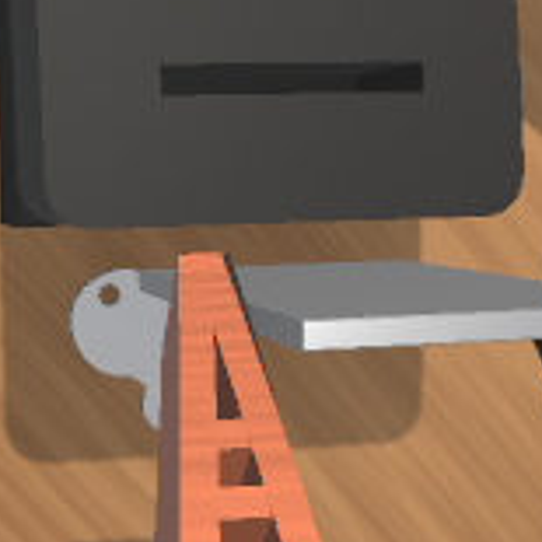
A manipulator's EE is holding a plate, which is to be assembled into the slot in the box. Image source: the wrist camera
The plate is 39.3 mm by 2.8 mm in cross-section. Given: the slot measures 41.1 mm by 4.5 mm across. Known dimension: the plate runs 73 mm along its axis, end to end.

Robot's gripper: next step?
Shift the plate 28 mm up in the image and 7 mm away from the camera. Then guide it straight in.
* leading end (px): (275, 274)
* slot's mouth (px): (295, 78)
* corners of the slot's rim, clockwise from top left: (159, 64), (422, 61), (423, 92), (161, 96)
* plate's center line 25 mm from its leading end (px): (333, 288)
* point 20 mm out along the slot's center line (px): (339, 68)
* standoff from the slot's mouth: 10 mm
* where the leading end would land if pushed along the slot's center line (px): (254, 270)
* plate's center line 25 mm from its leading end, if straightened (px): (333, 288)
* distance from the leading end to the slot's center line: 29 mm
